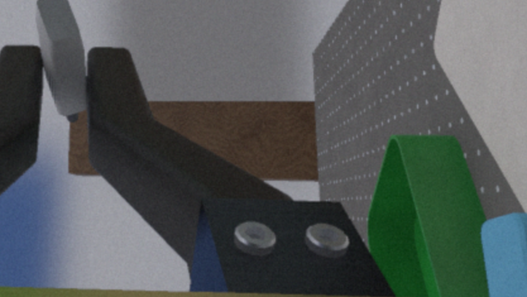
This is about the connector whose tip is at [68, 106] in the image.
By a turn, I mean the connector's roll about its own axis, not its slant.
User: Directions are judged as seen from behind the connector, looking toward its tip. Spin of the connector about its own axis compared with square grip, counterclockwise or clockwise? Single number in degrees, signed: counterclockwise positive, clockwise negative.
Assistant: 19

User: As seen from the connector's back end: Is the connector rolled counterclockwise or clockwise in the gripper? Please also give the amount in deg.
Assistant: Counterclockwise, 19 deg

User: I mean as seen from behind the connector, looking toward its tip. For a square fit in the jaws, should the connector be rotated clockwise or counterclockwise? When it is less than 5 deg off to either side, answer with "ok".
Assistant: Clockwise

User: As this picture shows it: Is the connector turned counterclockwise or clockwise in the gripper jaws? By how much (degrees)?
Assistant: Counterclockwise, 19 deg
